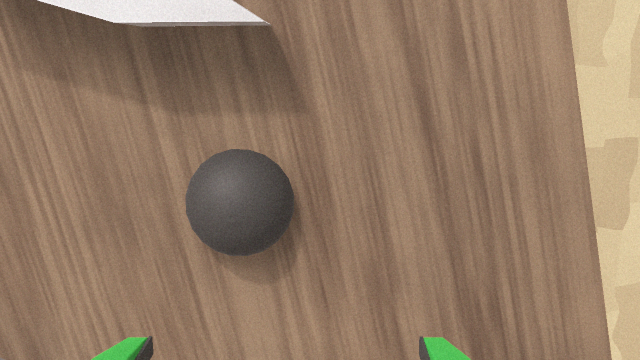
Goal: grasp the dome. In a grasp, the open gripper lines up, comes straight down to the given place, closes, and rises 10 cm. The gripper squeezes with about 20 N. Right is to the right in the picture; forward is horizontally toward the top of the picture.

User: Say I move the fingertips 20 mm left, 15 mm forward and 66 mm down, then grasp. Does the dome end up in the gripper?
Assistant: No

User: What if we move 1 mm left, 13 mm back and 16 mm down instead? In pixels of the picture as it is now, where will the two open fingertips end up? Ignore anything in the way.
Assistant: [170, 359] and [403, 359]

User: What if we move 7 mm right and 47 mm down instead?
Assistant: [218, 270] and [416, 270]

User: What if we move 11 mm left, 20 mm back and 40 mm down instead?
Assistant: [161, 337] and [361, 338]

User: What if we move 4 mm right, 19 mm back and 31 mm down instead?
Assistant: [202, 349] and [414, 349]

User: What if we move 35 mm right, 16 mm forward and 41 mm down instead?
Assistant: [305, 227] and [515, 226]
